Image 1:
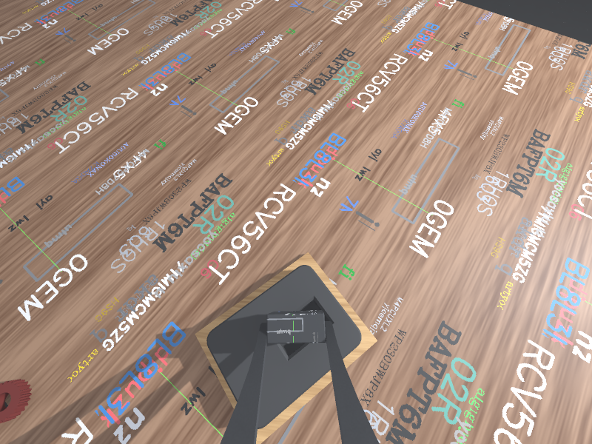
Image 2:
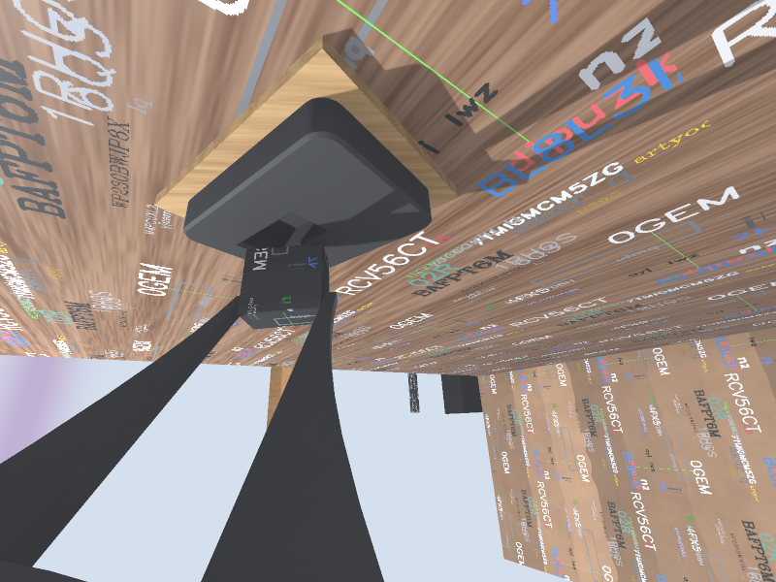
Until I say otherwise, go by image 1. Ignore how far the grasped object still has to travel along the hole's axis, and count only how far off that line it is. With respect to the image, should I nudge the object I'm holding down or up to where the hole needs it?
down

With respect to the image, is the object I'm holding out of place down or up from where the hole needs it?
up

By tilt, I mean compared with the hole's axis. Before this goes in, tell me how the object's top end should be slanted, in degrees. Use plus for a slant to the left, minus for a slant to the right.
-2°

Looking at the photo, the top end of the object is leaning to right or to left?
left

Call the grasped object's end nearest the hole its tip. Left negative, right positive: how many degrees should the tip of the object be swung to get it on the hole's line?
-2°

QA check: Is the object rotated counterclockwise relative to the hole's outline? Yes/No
No

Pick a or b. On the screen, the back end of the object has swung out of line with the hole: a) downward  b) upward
a

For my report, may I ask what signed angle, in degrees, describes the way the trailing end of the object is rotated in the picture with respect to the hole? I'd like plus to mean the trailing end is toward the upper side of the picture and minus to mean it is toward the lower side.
-7°

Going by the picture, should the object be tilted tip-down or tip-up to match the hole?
tip-down

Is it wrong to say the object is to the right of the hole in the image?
Yes

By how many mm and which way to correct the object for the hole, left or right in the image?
2 mm right
